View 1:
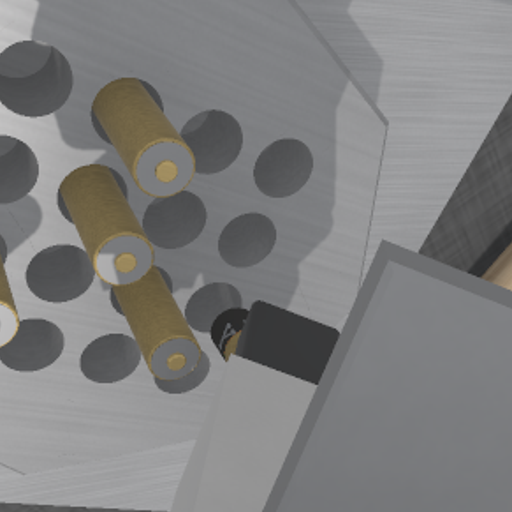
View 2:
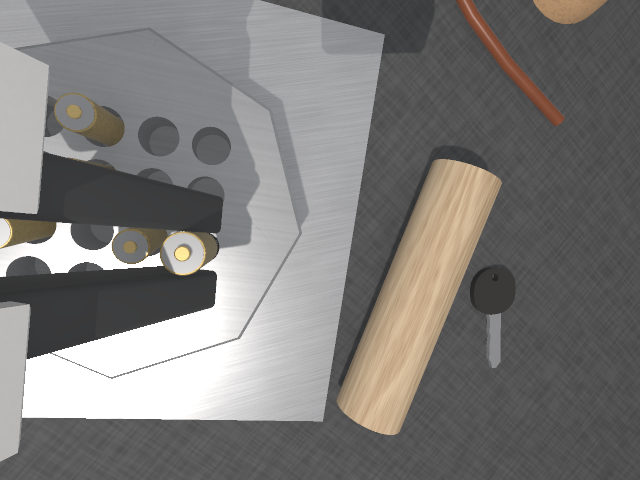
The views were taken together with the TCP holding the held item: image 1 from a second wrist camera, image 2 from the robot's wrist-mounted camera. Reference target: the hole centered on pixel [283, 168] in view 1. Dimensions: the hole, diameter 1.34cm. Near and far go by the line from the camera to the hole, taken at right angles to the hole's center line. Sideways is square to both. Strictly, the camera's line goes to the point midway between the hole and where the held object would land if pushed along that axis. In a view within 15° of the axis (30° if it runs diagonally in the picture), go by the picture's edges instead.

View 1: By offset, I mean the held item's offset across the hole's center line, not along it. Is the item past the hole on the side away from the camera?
Yes
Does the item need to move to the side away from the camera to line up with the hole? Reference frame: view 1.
No
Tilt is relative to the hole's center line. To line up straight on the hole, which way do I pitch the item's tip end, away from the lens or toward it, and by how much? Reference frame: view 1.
Toward the lens, 5.9°
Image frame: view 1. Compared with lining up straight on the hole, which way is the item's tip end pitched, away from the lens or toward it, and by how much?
Away from the lens, 5.9°
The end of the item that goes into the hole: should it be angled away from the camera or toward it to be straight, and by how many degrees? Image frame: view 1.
Toward the camera, 5.9°
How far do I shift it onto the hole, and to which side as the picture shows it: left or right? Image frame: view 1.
28.8 mm to the right
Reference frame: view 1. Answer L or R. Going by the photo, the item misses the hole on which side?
L
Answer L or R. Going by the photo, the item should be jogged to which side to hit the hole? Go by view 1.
R
